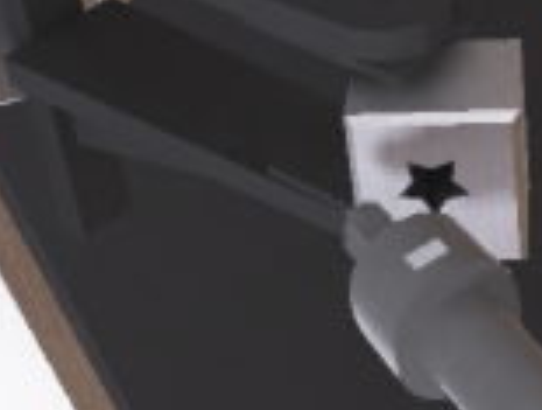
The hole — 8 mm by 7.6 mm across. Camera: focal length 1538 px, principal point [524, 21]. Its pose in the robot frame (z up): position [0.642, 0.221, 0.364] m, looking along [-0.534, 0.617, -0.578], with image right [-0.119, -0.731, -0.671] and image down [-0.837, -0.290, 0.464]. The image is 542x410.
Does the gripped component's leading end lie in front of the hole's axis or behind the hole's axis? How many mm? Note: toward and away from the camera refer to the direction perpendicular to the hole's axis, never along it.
2.1 mm in front
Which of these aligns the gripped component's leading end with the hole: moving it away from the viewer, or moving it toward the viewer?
Away
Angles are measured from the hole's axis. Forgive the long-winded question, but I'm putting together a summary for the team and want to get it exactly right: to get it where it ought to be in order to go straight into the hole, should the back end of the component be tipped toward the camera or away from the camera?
Away
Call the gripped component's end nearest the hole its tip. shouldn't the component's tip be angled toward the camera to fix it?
yes
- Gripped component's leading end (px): [357, 216]
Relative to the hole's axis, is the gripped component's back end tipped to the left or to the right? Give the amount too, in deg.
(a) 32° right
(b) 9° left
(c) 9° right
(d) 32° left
a
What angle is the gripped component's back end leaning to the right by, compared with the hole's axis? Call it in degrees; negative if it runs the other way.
32
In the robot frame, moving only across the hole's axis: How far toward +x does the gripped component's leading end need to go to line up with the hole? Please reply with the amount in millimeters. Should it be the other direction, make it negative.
-4.1
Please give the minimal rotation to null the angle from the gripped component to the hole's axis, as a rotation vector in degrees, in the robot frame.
[-33, 1, 1]
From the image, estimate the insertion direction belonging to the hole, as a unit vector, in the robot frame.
[0.00, 0.67, -0.74]
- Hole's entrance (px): [433, 186]
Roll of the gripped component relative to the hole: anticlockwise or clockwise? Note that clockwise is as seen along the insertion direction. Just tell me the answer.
Anticlockwise
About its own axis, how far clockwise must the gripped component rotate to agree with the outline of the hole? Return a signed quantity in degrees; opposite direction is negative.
7
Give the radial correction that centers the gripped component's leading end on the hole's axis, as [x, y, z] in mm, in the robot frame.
[-4.1, -5.6, -5.1]
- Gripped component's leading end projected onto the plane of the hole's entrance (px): [364, 164]
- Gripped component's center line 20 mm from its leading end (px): [444, 314]
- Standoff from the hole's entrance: 9.5 mm
